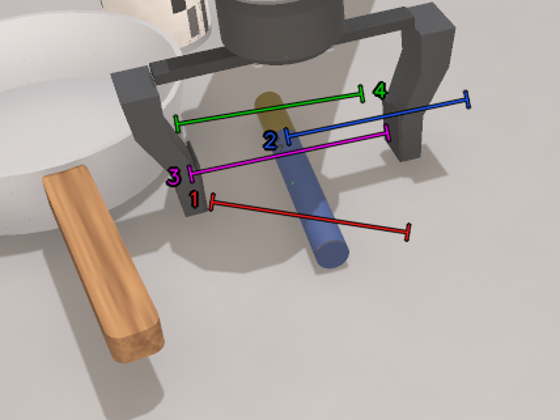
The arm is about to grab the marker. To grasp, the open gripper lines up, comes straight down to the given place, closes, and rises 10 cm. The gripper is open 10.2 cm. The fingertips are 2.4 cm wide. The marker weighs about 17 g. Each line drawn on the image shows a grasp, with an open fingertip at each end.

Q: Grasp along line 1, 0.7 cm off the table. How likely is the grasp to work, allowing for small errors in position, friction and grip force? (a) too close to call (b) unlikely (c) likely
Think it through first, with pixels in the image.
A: Open fingertips: [212, 202] and [407, 232]
Way in: clear.
The fingers overlap it by 0.9 cm from their tips.
Width at the pads: 3.1 cm
Once gripped, the pads press on it head-on.
Weight: about 17 g
Center of mass: [297, 172], 4.0 cm horizontally from the middle of where it's gripped
The pads can hold that.
Answer: c
